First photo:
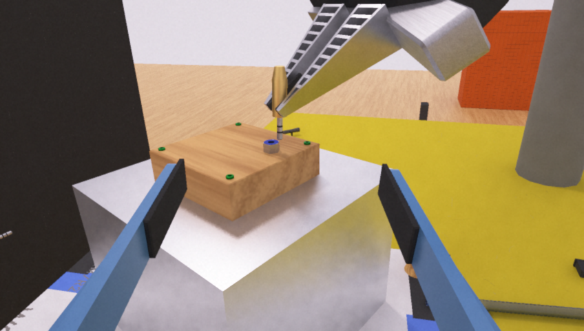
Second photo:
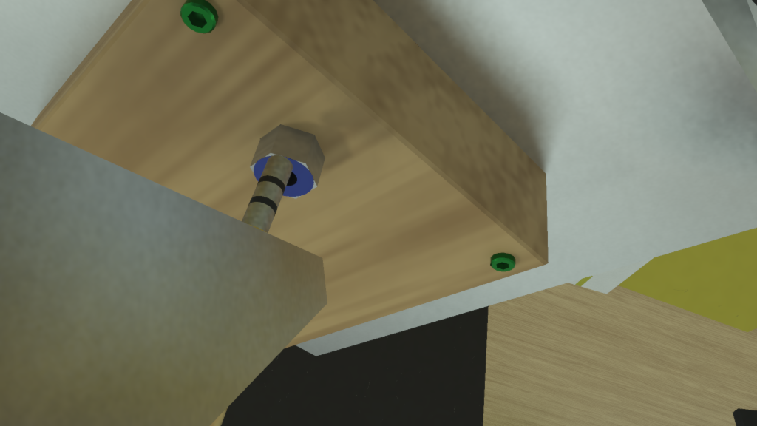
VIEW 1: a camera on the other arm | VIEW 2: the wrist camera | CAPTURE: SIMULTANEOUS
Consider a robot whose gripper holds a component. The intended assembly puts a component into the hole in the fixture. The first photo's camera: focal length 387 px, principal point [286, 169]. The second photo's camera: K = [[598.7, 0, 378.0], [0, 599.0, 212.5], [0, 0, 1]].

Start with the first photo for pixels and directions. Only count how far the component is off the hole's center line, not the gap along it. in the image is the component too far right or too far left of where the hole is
too far right
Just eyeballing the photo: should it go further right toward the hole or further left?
It should go further left.
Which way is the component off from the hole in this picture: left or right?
right
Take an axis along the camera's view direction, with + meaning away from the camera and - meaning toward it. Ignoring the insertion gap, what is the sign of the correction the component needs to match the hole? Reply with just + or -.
+
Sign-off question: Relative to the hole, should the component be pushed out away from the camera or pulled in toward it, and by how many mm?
Out away from the camera, 0.6 mm
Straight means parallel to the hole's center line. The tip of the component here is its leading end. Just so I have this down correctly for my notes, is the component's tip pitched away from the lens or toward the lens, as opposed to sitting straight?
Toward
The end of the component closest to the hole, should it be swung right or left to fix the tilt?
It should be swung right.
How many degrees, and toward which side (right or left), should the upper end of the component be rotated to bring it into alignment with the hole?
2° to the left
